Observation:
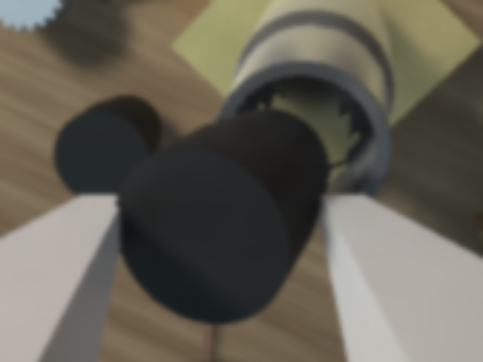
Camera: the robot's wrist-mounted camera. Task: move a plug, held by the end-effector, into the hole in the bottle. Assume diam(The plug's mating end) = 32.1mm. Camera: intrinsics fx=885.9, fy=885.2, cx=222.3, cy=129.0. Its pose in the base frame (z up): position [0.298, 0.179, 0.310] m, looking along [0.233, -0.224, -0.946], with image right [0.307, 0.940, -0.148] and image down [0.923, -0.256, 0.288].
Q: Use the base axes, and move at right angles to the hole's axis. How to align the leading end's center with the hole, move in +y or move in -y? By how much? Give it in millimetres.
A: +y, 6 mm
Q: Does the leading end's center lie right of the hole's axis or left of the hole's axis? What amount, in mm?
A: Left, 5 mm
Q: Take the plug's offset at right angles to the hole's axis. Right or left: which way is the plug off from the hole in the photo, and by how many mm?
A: Left, 5 mm
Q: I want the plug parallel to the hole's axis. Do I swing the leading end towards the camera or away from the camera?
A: Away
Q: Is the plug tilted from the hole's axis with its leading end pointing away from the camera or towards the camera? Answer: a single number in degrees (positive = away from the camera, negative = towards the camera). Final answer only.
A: -5
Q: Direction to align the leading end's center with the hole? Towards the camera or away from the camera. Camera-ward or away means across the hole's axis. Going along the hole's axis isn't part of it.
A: Towards
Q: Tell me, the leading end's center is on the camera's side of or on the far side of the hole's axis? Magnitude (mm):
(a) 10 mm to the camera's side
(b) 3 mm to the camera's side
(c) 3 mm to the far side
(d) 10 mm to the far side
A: c
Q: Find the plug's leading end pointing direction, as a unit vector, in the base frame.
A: [0.05, 0.24, -0.97]
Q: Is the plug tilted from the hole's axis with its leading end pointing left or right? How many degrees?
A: Right, 13°
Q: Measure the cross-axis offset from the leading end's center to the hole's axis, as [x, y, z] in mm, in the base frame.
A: [-0.4, 5.9, 0.0]
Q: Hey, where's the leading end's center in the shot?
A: (272, 164)
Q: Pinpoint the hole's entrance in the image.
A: (300, 147)
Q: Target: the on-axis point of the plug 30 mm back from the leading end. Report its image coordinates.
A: (218, 218)
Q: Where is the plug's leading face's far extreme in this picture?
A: (261, 216)
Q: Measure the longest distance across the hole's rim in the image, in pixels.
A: 150 px
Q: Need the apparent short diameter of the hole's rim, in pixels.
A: 141 px
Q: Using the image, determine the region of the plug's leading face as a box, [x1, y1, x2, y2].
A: [218, 108, 329, 219]
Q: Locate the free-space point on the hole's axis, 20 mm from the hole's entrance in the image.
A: (294, 178)
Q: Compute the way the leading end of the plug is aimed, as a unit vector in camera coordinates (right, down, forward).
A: [0.39, -0.30, 0.87]
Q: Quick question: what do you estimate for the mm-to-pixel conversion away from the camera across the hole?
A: 4.3
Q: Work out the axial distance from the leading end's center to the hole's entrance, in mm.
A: 6 mm
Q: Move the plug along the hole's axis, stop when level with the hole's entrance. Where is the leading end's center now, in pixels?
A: (275, 156)
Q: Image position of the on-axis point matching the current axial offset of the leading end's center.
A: (298, 156)
